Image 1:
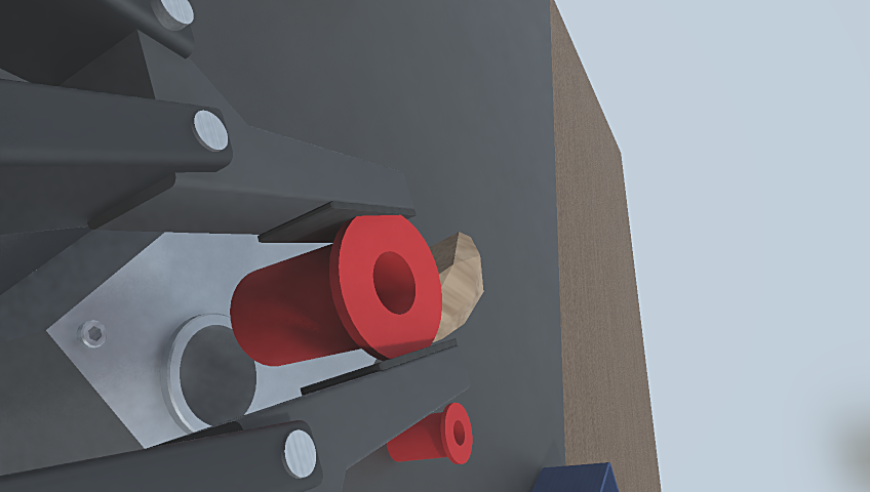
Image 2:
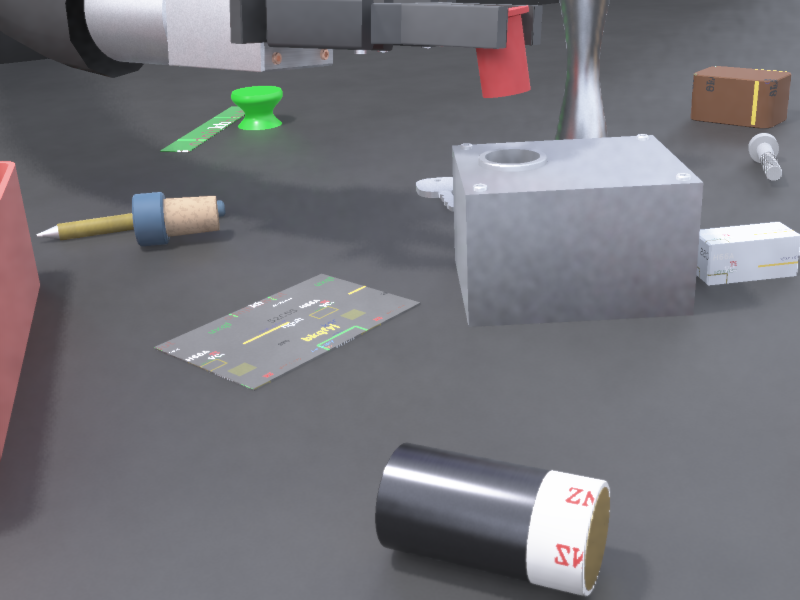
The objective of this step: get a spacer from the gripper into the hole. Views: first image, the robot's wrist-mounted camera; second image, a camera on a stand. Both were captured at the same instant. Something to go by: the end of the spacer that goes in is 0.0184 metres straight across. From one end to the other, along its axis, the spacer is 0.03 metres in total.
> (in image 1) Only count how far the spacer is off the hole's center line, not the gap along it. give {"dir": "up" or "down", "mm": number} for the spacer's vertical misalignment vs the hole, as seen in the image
{"dir": "up", "mm": 9.0}

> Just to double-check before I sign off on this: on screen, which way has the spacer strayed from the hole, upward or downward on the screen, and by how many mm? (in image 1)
Upward, 9.0 mm

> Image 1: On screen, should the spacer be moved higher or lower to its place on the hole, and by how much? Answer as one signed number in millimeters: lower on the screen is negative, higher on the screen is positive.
-9.0 mm

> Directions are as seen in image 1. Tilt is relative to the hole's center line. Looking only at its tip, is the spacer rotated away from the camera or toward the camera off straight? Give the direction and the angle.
Away from the camera, 9°

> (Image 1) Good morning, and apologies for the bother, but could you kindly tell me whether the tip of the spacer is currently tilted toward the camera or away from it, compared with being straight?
Away

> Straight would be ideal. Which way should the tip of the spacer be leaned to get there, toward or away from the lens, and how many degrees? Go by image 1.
Toward the lens, 9°

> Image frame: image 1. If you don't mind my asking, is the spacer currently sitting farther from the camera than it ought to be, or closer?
closer
